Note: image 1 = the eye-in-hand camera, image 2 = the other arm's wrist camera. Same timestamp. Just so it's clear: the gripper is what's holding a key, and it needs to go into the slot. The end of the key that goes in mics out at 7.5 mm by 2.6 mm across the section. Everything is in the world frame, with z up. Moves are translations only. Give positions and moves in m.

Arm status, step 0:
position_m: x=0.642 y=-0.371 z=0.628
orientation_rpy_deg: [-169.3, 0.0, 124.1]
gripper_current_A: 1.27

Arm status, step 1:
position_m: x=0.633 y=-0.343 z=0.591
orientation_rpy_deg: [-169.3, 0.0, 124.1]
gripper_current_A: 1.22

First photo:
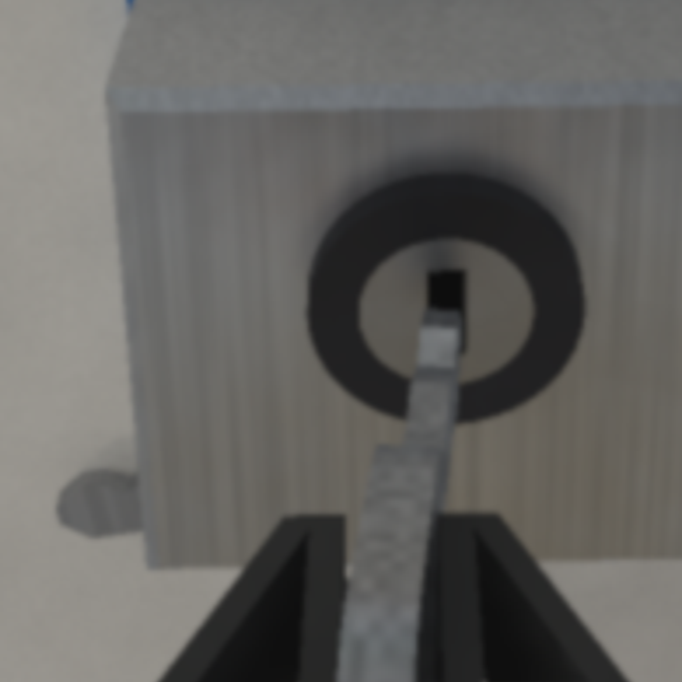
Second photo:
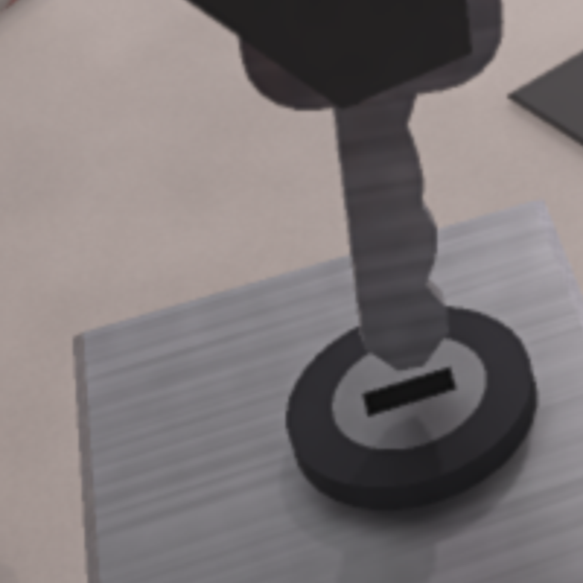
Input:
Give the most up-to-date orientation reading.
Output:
[-169.3, 0.0, 124.1]
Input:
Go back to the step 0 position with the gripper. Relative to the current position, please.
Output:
x=0.009 y=-0.028 z=0.037
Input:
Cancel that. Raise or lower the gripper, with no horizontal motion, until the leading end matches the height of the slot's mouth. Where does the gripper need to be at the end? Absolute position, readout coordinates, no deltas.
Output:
x=0.633 y=-0.343 z=0.588
